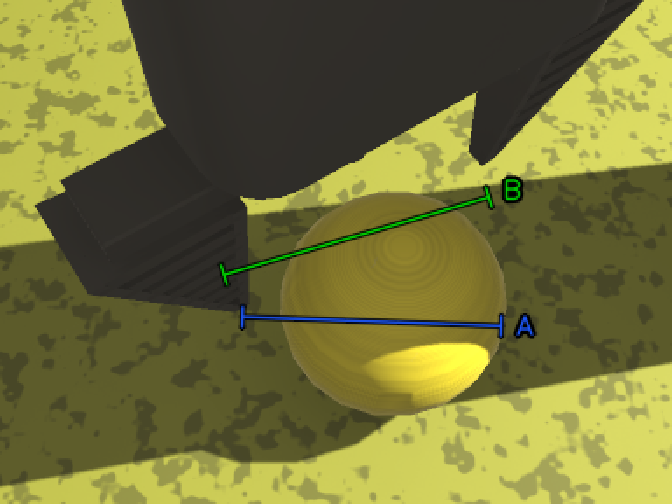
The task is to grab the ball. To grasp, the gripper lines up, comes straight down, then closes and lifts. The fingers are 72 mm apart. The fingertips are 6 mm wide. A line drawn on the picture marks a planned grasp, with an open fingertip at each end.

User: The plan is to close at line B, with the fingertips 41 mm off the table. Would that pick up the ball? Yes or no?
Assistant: No
